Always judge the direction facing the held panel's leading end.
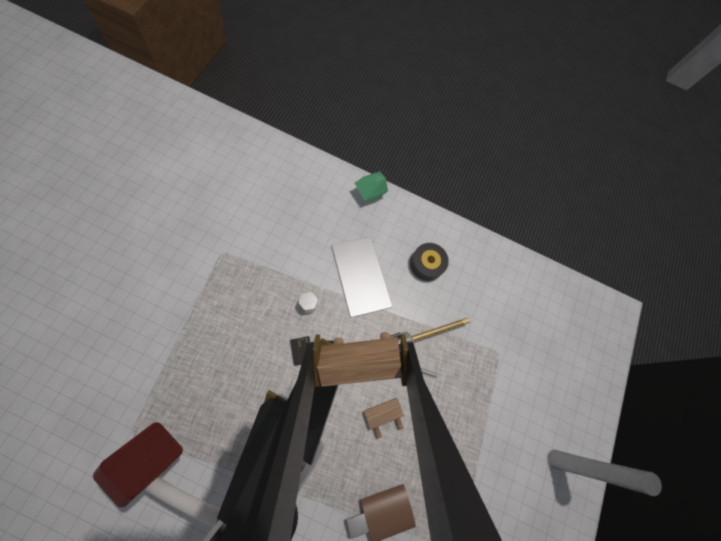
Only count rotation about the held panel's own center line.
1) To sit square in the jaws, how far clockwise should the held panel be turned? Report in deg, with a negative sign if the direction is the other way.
-9
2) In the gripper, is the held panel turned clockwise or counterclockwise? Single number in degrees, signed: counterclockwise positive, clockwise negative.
-9
